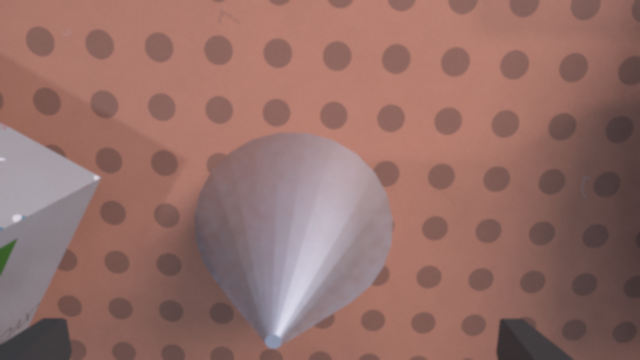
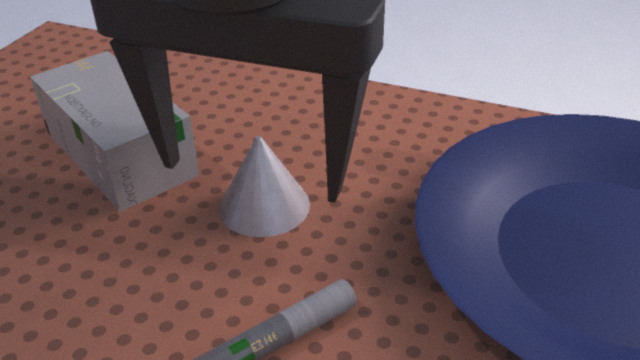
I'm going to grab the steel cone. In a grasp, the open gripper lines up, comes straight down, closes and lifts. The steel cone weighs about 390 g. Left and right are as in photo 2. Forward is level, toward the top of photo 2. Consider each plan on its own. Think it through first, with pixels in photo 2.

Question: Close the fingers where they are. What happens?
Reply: Open fingertips: [175, 165] and [330, 197]
Their height above the table: 31 mm
Way in: clear.
The fingers overlap it by 8 mm from their tips.
They meet a corner or a slope.
That's too steep for friction to hold.
Answer: It slips out as the fingers close.

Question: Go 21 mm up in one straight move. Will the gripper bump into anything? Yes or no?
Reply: Path of the gripper's tip: [250, 180] to [247, 152]
Height above the table: 31 mm to 52 mm
Nothing is in the way.
Answer: No
